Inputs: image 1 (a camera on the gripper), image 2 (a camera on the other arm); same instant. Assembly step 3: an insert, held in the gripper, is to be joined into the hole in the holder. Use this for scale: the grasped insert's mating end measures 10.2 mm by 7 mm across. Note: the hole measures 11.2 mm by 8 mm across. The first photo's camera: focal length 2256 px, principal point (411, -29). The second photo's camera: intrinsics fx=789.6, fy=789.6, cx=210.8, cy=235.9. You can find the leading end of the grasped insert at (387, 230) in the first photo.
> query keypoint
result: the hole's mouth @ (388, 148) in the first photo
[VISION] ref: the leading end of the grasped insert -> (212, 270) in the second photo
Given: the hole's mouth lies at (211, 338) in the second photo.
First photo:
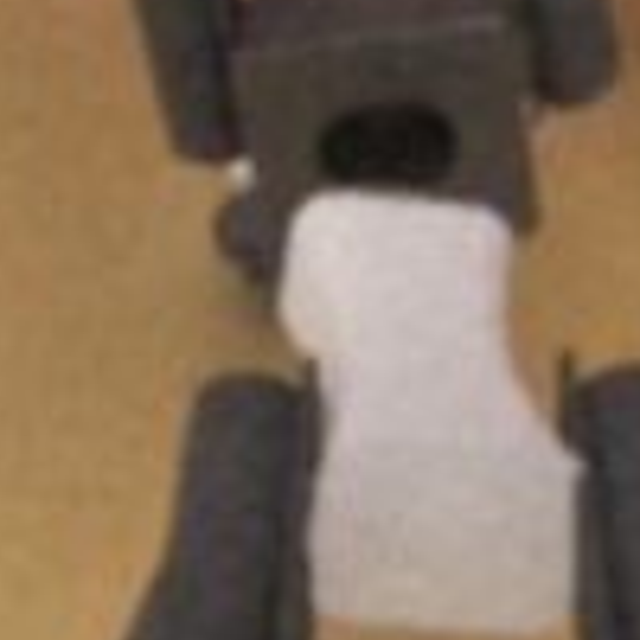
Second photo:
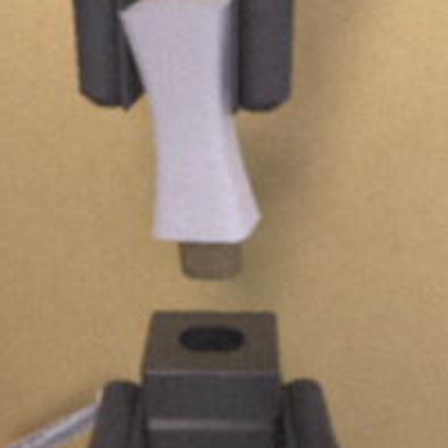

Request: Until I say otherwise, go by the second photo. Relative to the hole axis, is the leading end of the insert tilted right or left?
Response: Right
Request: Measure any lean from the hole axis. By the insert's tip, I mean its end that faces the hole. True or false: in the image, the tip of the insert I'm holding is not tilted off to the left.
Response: True
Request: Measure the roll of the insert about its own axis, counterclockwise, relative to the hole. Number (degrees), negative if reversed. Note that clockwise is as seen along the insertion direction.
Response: -17
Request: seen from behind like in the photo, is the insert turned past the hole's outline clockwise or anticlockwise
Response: clockwise
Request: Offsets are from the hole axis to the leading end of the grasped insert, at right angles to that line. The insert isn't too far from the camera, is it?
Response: Yes, it is.
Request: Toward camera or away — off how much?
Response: 1.5 mm away from the camera.
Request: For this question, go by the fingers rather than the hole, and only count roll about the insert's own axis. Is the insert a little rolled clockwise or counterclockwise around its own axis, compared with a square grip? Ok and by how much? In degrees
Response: Clockwise, 10°
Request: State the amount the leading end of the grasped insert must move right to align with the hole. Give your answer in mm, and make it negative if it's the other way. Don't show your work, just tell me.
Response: -0.2
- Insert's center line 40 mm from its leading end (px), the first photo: (445, 518)
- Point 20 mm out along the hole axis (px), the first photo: (384, 260)
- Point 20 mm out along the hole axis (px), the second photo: (210, 229)
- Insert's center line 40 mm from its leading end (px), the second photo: (180, 17)
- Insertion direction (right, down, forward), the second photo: [0.01, 0.90, 0.43]
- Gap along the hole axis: 12.0 mm
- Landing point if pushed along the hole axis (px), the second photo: (212, 334)
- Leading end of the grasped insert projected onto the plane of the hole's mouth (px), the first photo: (389, 165)
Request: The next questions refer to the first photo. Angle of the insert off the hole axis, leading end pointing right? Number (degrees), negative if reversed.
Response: -6
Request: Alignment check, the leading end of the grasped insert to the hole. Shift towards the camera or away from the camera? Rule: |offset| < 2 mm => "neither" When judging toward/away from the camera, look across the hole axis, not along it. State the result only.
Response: neither
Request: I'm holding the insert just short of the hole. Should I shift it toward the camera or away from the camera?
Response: I should shift it toward the camera.
